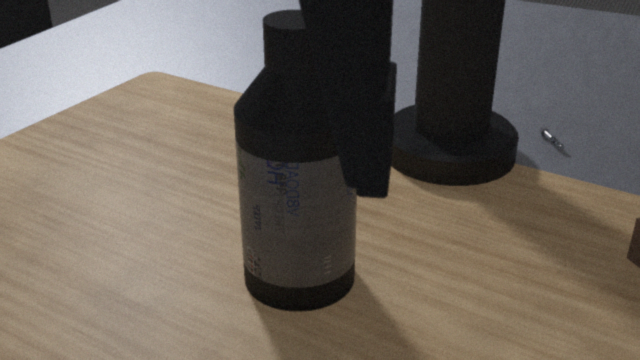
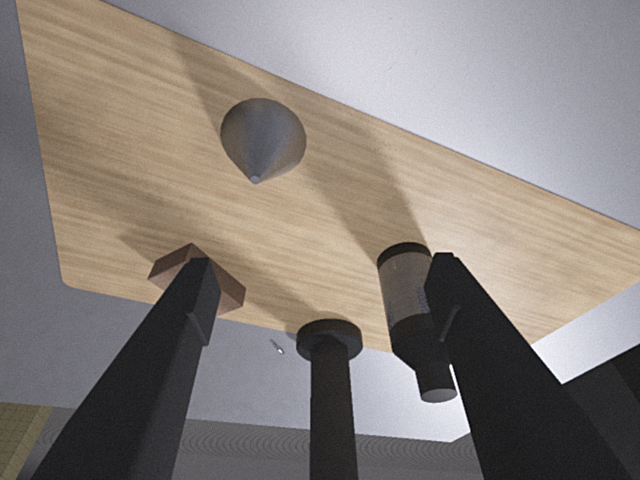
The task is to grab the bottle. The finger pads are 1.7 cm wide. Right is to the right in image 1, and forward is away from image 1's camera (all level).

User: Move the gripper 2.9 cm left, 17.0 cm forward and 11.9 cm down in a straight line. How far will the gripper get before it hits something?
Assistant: About 17.1 cm
